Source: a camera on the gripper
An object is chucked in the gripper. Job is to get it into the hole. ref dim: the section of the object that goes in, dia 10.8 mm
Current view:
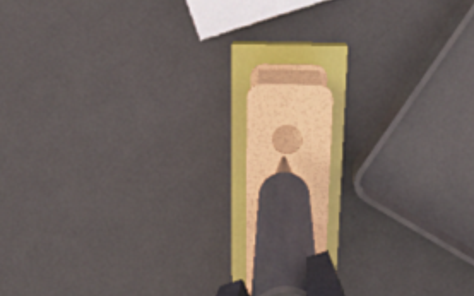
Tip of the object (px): [283, 158]
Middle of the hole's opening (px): [287, 139]
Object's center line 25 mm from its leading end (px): [284, 182]
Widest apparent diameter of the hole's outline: 31 px
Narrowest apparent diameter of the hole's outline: 29 px
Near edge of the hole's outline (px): [286, 124]
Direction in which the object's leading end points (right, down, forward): [0.00, -0.35, 0.94]
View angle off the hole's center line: 17°
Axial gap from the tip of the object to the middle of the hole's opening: 21.9 mm
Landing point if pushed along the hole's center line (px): [283, 141]
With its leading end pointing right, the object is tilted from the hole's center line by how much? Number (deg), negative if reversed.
0
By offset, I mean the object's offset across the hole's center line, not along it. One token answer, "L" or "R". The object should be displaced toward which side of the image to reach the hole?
R
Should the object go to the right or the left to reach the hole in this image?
The right
